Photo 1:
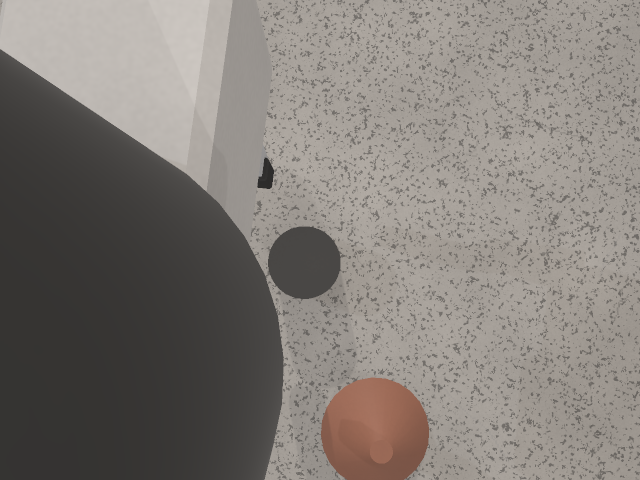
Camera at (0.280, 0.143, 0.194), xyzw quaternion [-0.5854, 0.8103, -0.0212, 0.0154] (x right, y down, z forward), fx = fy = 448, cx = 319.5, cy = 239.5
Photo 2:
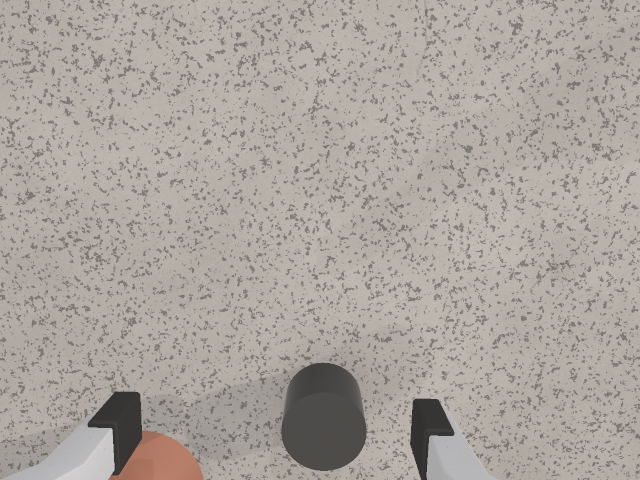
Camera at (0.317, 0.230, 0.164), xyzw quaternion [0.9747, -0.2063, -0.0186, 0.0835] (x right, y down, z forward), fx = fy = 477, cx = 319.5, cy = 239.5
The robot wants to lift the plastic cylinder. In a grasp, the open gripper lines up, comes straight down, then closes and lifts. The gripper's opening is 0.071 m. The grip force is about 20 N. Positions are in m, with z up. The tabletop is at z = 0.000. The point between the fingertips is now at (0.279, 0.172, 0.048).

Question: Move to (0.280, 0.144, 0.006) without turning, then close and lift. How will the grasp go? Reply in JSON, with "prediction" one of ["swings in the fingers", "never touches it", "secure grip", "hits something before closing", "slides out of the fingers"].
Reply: {"prediction": "secure grip"}

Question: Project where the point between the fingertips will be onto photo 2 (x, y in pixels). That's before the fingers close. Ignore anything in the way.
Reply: (323, 420)

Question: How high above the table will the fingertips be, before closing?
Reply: 0.006 m

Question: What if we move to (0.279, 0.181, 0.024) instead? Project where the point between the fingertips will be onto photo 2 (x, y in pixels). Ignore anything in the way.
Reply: (271, 352)

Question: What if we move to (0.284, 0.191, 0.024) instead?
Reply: (272, 318)
